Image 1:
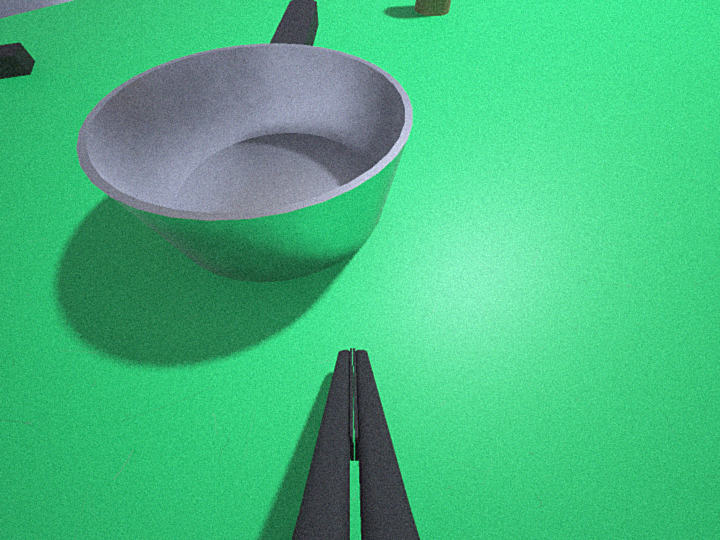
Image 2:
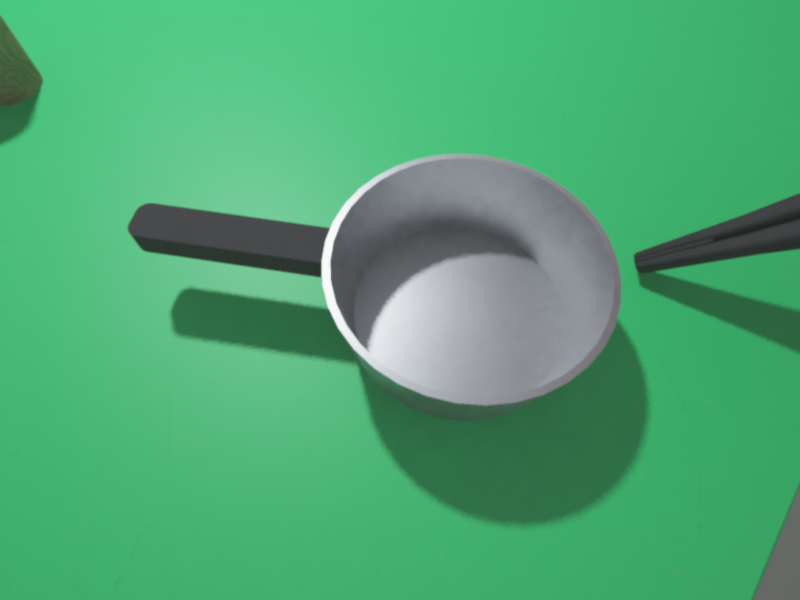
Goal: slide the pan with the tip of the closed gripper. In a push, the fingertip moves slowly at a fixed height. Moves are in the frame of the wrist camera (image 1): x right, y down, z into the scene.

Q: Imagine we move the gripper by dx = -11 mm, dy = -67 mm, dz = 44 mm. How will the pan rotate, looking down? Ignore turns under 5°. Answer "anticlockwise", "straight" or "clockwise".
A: anticlockwise

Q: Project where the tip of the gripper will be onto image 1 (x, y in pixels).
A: (335, 212)

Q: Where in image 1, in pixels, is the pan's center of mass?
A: (276, 160)

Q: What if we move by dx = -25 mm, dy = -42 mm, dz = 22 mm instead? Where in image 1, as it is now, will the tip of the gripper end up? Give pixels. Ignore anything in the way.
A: (302, 255)

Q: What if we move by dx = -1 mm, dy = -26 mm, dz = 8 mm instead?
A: (350, 291)
